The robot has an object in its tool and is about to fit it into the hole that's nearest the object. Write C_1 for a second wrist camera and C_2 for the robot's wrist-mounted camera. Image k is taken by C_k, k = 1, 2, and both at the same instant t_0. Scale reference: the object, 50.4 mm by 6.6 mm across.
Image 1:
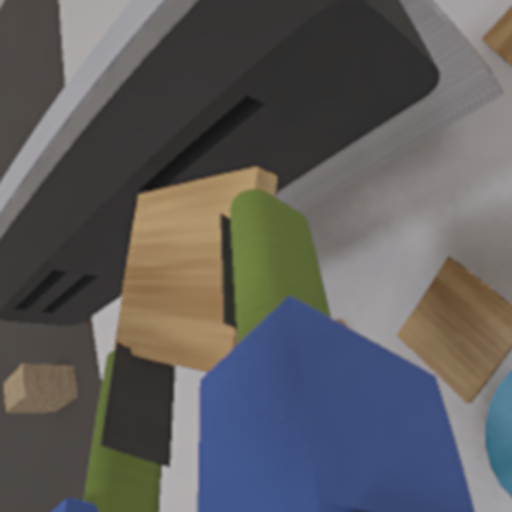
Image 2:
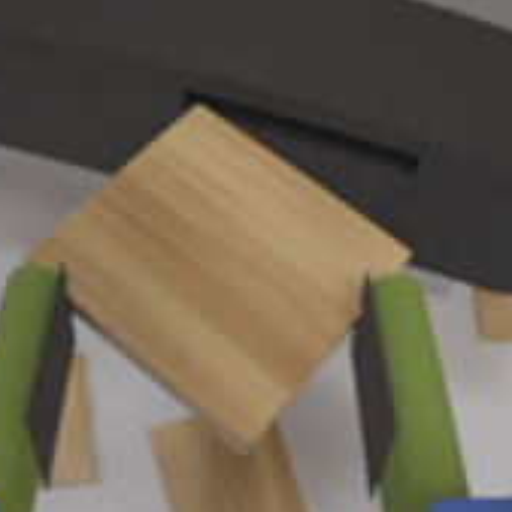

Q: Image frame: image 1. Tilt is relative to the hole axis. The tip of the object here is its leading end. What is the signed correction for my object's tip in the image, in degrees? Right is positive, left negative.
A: -18°

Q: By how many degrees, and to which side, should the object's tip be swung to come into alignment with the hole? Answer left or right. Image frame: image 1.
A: 18 degrees, left

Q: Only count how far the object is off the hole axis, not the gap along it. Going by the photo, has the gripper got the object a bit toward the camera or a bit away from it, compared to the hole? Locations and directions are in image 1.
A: A bit toward the camera, 6 mm.

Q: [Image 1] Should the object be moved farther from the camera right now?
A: Yes

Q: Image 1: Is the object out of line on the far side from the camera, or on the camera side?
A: On the camera side, 6 mm.

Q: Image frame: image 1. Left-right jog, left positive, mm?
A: -1 mm

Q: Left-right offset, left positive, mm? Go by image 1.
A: 1 mm

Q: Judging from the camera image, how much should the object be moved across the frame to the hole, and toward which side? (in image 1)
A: 1 mm toward the right

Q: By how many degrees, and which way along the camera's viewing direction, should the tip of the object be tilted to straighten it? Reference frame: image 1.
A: 13° away from the camera

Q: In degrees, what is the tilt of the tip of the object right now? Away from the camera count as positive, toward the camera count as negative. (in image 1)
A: -13°

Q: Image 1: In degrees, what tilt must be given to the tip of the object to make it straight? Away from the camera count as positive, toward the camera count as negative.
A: +13°
